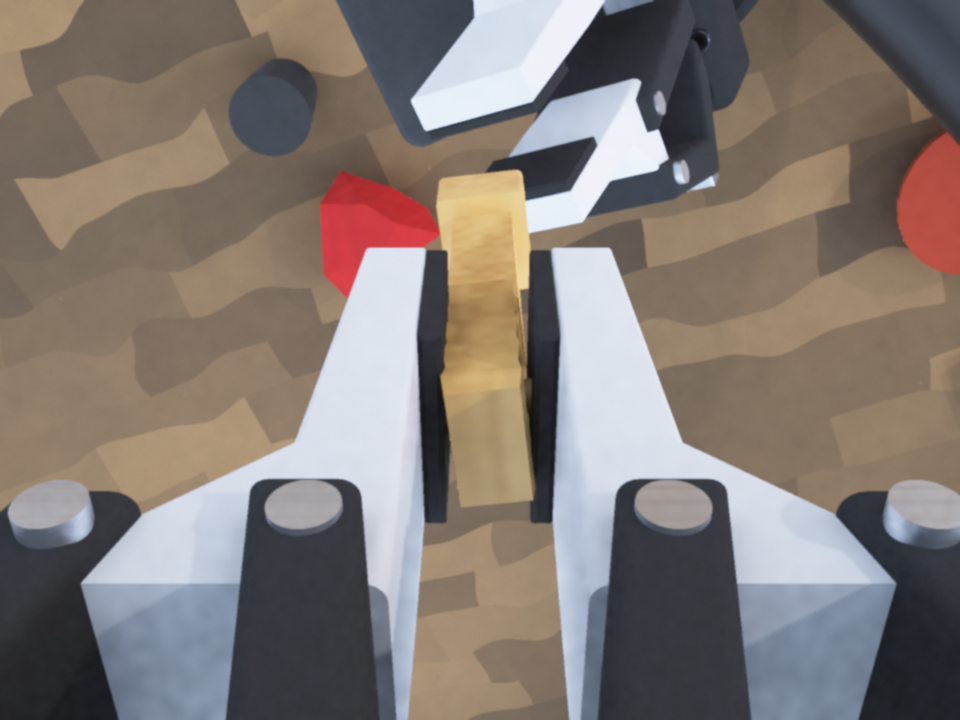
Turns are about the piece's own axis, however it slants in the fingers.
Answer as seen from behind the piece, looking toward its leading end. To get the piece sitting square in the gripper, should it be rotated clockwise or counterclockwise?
Clockwise
